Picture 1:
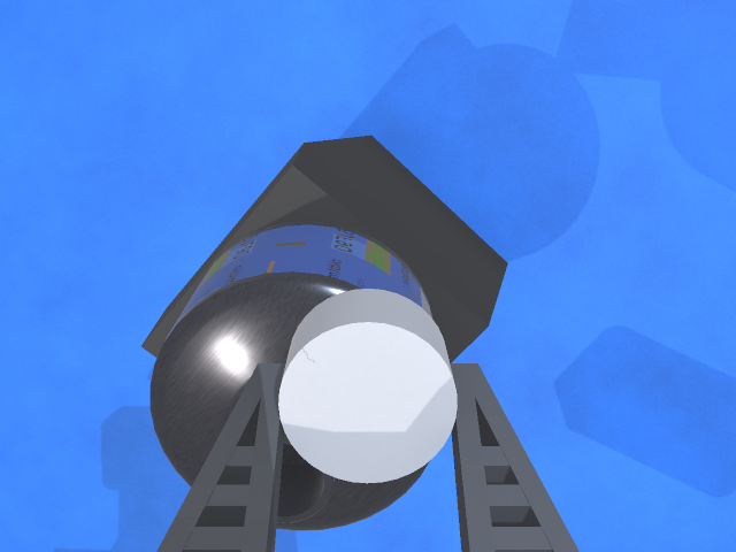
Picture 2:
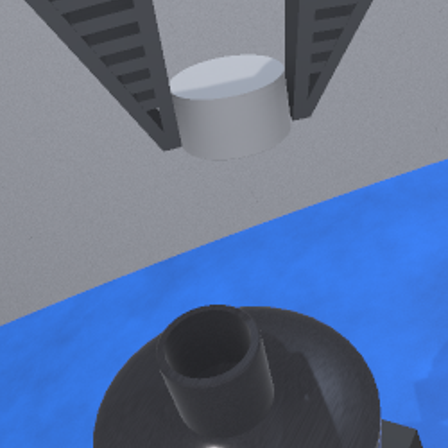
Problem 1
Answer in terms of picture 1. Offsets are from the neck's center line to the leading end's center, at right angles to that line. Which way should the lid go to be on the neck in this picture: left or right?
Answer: left
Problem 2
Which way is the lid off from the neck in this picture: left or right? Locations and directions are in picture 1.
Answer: right
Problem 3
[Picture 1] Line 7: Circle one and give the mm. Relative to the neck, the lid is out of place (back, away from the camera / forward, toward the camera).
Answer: Forward, toward the camera, 42.4 mm
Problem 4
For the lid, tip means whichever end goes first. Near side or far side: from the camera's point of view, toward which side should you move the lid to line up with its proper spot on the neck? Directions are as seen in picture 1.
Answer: Far side
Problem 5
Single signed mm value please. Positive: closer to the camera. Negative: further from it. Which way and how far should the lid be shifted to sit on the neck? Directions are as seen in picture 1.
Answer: -42.4
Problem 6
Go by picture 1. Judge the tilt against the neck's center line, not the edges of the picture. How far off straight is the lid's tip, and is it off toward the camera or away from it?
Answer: 4°, away from the camera
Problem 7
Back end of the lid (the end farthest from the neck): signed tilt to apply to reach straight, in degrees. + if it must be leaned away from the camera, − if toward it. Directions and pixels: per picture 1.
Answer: 4°
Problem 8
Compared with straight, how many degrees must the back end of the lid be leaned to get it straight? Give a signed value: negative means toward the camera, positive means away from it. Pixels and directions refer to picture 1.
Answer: +4°
